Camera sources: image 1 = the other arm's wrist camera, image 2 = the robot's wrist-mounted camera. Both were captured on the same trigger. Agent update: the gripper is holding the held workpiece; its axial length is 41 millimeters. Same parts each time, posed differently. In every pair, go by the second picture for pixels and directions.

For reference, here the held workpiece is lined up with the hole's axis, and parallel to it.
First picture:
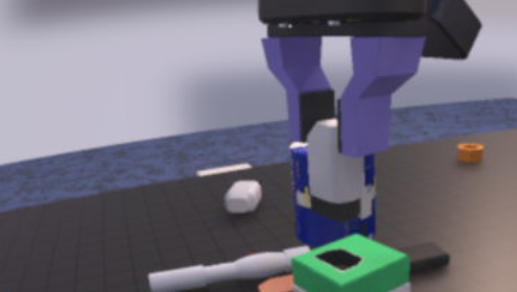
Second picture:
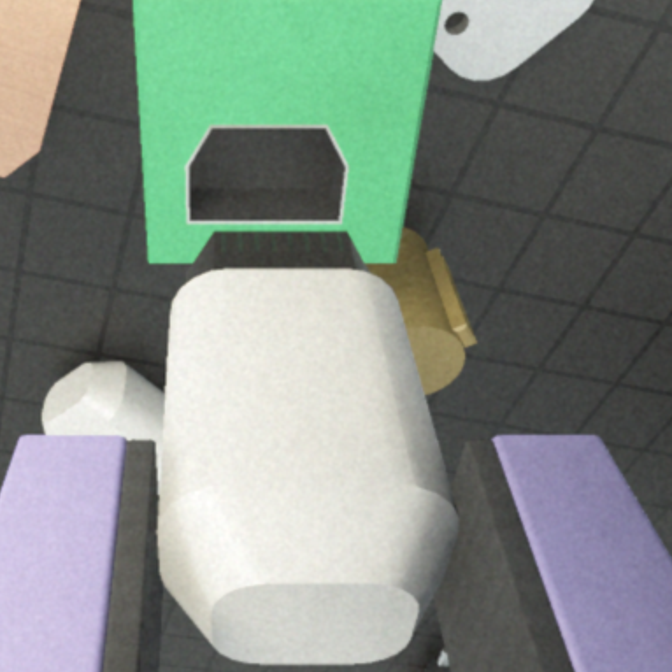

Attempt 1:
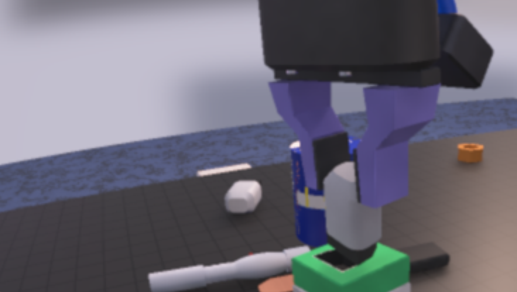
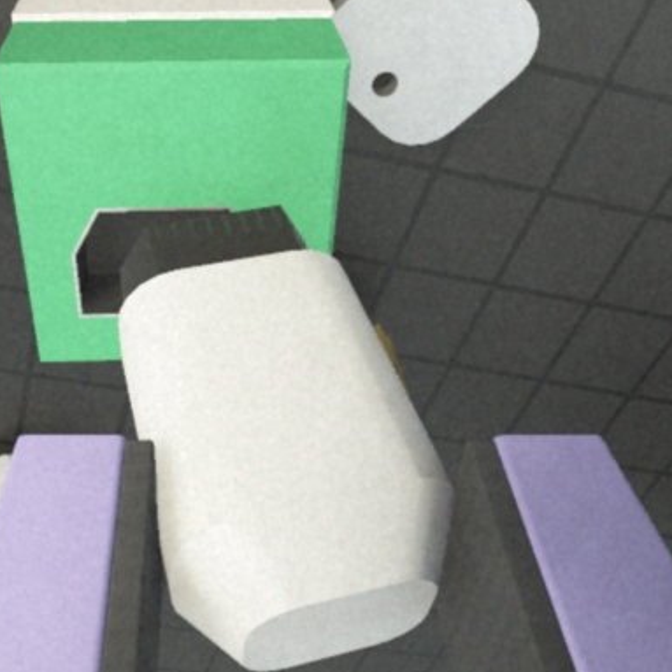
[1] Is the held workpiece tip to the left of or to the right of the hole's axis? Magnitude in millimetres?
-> Right, 5.5 mm
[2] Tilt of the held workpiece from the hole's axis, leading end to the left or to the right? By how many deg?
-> Left, 12 degrees
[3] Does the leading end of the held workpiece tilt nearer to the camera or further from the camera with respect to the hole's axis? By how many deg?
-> Nearer, 10 degrees
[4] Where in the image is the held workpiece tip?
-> (213, 262)
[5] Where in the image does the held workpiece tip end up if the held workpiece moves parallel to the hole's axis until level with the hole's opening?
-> (211, 233)
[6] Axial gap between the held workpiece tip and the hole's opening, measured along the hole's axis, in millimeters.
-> 5.9 mm

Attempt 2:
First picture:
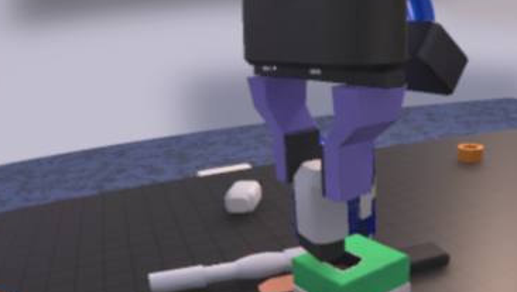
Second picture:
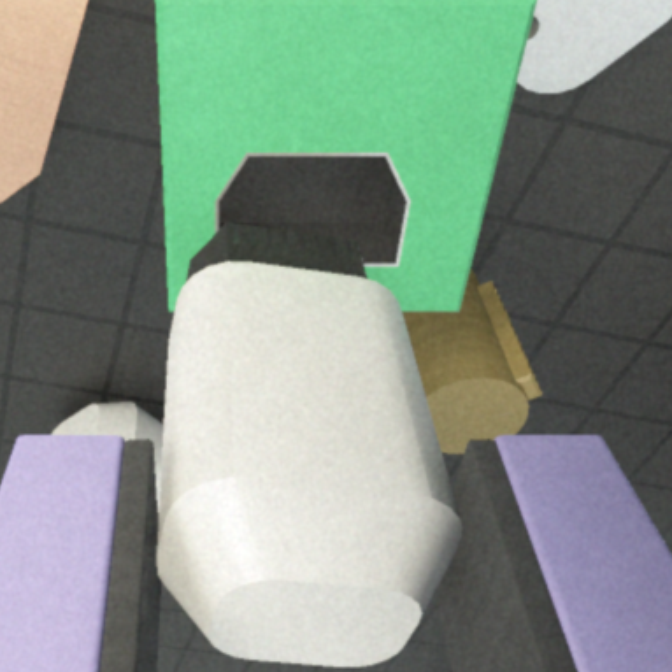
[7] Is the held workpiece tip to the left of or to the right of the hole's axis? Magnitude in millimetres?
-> Left, 4.9 mm
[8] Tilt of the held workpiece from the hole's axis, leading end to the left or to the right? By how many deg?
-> 0 degrees
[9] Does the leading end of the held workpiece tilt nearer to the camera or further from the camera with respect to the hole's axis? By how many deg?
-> 0 degrees
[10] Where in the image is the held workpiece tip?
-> (277, 280)
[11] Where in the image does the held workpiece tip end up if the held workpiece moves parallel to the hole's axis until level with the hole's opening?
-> (275, 254)
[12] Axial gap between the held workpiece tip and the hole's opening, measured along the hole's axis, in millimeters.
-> 4.8 mm

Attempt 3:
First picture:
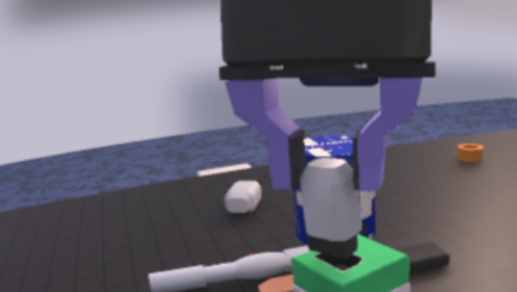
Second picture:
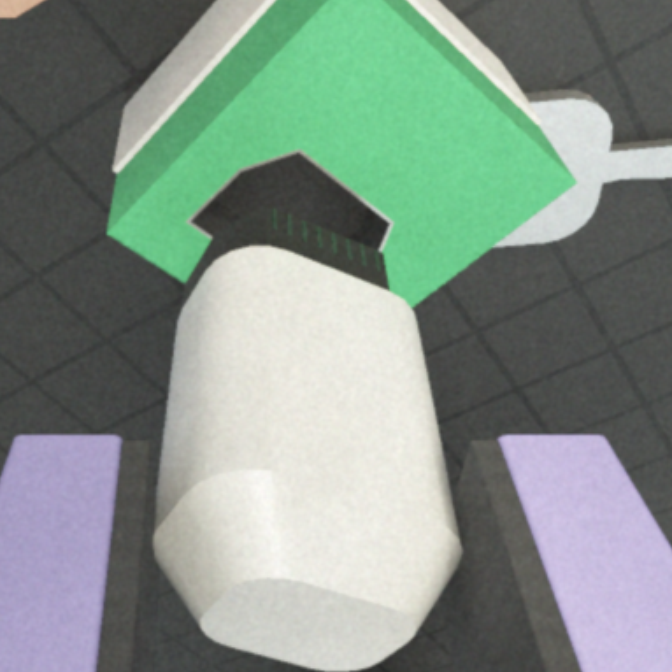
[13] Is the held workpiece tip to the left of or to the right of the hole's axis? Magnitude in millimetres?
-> Left, 1.4 mm
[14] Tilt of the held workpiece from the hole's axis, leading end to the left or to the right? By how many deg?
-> Right, 3 degrees
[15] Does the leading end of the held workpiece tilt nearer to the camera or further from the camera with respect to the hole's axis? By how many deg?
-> Nearer, 2 degrees
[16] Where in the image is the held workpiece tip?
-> (293, 272)
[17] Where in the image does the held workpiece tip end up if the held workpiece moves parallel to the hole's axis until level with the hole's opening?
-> (289, 240)
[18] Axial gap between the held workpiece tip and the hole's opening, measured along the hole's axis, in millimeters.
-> 6.1 mm
